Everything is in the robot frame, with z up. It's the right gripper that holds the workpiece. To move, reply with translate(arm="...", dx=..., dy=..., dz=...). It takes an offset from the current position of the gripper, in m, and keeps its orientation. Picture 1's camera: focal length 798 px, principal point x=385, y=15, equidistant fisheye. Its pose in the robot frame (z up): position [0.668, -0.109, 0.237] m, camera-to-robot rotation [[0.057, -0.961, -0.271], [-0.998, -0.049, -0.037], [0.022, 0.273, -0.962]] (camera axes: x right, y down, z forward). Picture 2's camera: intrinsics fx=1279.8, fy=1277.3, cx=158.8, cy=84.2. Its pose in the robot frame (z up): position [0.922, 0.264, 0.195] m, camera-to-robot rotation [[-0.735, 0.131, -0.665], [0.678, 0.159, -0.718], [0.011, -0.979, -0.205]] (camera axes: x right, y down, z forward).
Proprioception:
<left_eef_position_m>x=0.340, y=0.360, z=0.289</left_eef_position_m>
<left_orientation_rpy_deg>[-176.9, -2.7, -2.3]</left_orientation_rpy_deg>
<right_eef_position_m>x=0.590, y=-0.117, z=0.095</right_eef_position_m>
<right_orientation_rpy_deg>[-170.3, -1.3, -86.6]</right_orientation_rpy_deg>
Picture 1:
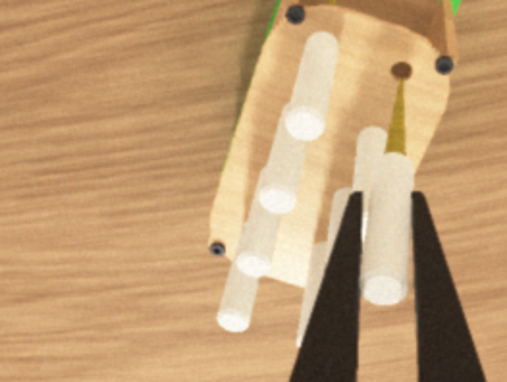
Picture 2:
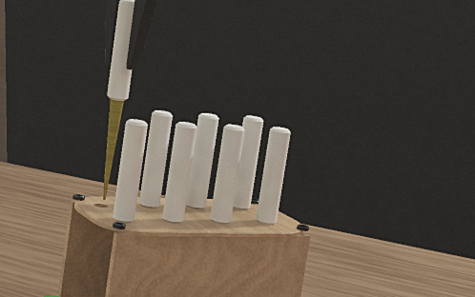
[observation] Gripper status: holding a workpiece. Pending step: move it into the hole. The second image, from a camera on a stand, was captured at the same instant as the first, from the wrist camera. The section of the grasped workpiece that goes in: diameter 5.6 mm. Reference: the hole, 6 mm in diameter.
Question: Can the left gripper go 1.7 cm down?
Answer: translate(arm="left", dx=0.000, dy=0.000, dz=-0.017)
